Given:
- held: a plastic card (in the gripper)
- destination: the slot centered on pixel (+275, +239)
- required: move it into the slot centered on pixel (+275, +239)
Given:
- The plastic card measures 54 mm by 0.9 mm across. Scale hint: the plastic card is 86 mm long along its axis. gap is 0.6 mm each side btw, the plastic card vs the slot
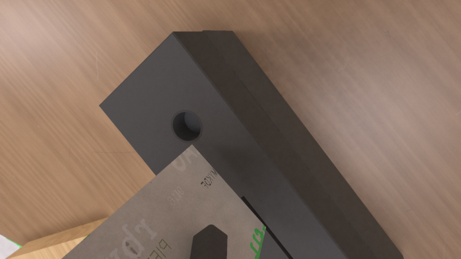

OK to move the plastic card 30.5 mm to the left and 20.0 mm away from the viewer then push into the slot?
No. That move goes the wrong way. Tilt the plastic card's back end 2° away from the viewer, pivoting on its tip. Roll it 3° clockwise, as seen from its back end. Move the plastic card 30.5 mm to the right and 20.0 mm away from the viewer. Then guide it straight in.
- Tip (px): (228, 186)
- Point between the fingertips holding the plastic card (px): (199, 243)
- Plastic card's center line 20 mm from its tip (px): (217, 207)
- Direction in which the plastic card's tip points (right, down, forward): [0.22, -0.26, 0.94]
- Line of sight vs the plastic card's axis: 29°
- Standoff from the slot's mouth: 3.9 mm
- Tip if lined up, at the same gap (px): (274, 244)
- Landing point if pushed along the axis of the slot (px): (231, 182)
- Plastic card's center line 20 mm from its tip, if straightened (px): (215, 208)
